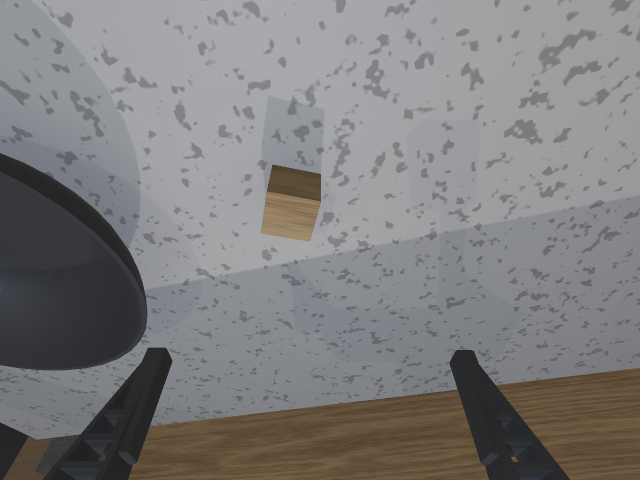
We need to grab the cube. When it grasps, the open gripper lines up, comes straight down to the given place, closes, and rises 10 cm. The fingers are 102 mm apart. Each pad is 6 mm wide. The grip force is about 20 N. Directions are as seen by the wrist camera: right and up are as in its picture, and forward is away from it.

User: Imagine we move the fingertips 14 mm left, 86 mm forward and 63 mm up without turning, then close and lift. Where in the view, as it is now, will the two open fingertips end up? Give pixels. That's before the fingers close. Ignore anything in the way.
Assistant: (208, 203) and (375, 206)

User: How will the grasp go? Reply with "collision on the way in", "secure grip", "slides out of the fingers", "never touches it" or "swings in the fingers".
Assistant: secure grip

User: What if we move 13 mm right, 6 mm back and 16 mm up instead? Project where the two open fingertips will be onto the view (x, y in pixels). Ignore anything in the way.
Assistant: (201, 312) and (497, 315)

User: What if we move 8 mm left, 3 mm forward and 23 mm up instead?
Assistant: (153, 288) and (427, 291)

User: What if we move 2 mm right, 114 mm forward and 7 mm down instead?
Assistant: (245, 309) and (391, 311)
